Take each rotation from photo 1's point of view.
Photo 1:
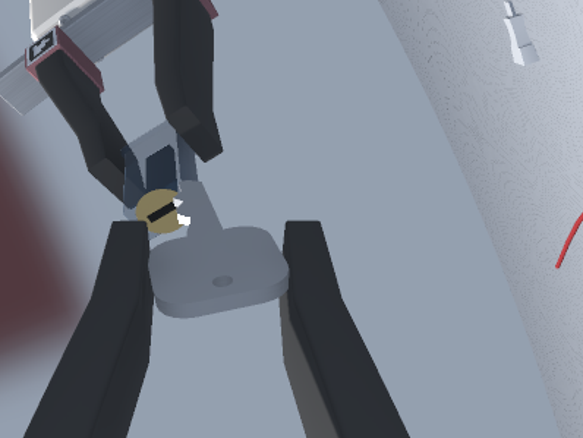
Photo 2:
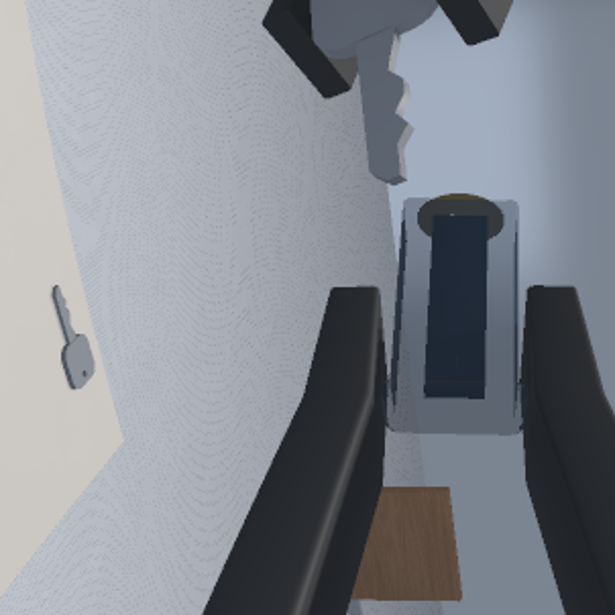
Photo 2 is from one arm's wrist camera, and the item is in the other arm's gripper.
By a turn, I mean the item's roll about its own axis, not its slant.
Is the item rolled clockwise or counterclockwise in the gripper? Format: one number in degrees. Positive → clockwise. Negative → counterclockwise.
-7
